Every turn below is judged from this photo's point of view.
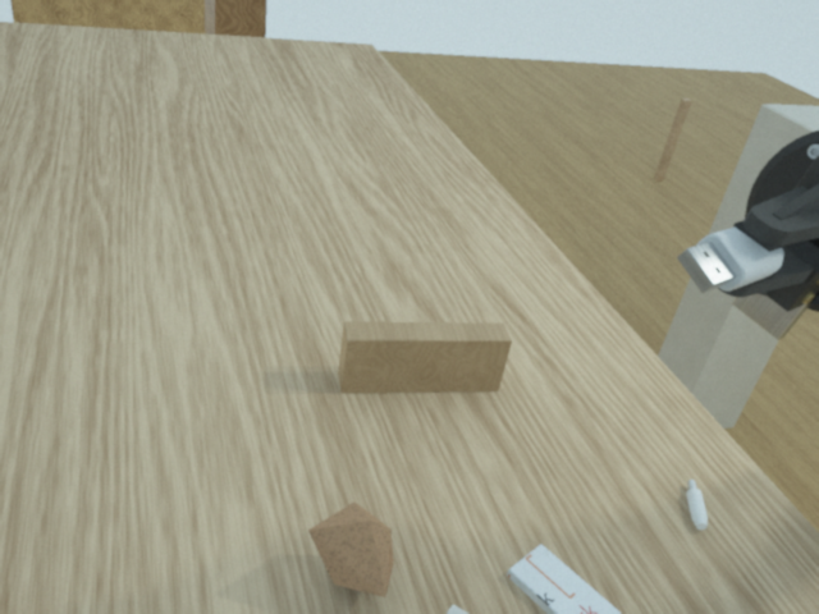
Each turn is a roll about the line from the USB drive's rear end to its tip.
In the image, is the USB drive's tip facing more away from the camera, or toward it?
toward
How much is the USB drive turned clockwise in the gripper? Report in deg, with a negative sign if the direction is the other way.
18
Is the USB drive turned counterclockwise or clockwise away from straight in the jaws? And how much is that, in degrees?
18° clockwise
